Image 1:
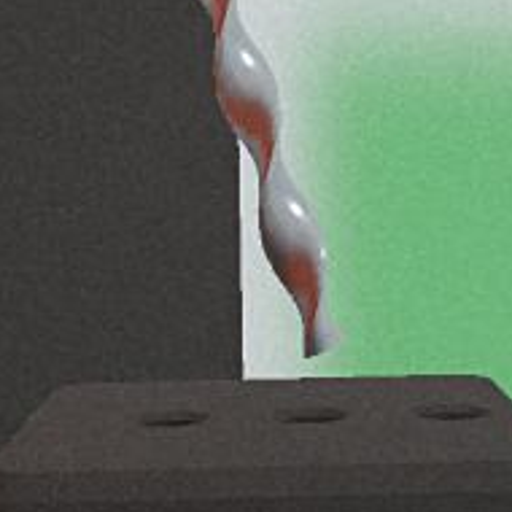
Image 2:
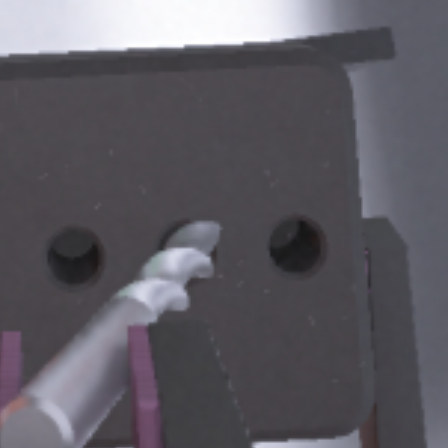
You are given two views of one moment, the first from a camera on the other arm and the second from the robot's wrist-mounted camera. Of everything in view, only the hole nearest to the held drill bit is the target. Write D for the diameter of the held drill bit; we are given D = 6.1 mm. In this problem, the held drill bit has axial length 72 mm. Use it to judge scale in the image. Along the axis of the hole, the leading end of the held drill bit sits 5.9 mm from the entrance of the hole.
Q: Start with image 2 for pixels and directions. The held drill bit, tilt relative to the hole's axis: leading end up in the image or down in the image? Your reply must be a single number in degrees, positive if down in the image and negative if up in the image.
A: -1.3
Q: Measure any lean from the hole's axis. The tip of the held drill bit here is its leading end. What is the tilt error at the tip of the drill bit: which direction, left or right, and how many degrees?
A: Right, 15.4°
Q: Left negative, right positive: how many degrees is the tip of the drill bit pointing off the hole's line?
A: 15.4°
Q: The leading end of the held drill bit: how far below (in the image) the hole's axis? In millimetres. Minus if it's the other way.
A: -2.2
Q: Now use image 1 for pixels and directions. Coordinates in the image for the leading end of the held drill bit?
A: (324, 348)
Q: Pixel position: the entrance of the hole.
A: (309, 415)
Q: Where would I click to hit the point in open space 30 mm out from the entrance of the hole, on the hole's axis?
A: (301, 103)
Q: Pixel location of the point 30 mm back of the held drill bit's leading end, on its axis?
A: (237, 57)
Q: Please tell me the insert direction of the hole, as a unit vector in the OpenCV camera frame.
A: [0.02, 0.99, -0.13]
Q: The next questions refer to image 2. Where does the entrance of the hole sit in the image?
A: (184, 253)
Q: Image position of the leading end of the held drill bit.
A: (202, 242)
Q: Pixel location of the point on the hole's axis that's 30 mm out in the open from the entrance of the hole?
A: (209, 309)
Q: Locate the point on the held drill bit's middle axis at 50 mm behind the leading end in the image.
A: (102, 359)
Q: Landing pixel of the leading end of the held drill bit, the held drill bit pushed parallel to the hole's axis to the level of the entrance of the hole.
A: (197, 234)
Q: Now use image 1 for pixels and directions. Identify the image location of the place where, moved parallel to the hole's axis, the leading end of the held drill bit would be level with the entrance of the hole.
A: (326, 410)
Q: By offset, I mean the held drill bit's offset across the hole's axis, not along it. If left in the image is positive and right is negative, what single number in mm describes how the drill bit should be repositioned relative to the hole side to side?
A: +1.7 mm
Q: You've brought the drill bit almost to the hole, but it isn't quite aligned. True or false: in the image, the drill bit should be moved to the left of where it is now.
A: True
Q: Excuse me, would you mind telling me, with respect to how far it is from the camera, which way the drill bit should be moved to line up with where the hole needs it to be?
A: Nearer the camera
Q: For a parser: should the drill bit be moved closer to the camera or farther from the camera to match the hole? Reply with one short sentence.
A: It should be moved closer to the camera.
